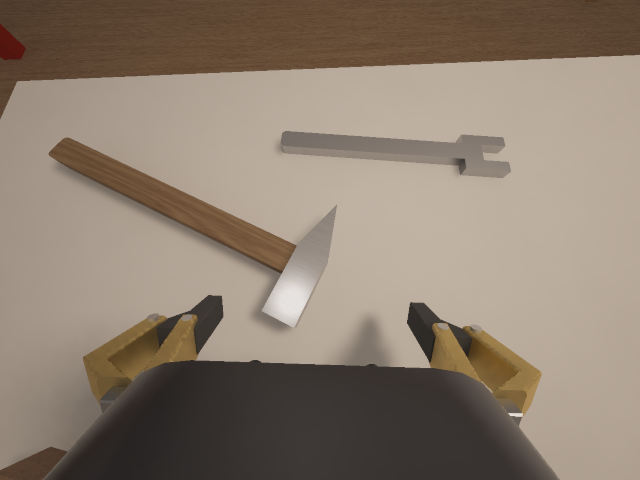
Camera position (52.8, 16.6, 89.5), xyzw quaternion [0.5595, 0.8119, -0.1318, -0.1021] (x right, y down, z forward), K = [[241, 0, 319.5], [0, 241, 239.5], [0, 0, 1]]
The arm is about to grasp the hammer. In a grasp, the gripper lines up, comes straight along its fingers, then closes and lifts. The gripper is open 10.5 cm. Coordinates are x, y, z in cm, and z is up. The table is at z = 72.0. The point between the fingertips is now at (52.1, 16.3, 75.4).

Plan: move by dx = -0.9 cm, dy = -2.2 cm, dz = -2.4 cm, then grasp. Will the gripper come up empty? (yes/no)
no
